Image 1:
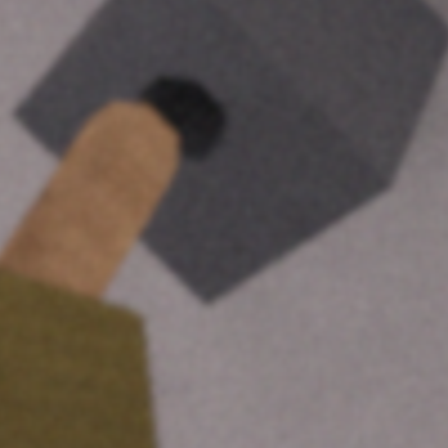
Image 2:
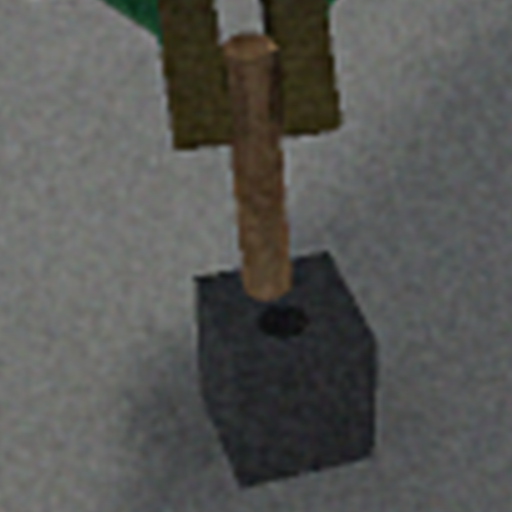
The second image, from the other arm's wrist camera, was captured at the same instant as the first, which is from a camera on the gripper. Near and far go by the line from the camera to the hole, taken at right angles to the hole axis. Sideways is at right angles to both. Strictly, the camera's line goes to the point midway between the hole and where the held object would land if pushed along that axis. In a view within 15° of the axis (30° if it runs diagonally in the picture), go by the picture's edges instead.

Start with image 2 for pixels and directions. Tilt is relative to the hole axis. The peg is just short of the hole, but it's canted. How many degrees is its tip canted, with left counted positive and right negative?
-3°
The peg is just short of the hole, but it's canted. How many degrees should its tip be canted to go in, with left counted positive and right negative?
+3°
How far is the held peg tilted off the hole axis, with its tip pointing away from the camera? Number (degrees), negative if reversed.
0
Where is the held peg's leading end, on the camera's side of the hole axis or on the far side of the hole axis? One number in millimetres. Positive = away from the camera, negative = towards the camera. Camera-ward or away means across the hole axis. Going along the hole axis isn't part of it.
-3.7
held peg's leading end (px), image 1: [133, 142]
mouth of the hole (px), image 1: [181, 118]
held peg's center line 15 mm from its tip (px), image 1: [62, 256]
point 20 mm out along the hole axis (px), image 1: [87, 259]
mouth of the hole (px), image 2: [281, 321]
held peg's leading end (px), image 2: [267, 285]
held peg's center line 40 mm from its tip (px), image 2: [249, 61]
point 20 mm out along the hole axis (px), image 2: [281, 222]
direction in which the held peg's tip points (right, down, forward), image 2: [0.01, 0.74, 0.67]
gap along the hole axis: 10.6 mm
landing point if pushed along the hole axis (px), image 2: [268, 337]
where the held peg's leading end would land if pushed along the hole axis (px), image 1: [180, 73]
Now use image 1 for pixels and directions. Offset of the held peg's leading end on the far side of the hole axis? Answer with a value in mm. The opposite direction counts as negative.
-3.8
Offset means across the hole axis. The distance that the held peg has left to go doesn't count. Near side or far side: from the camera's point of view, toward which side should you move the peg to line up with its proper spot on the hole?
Far side
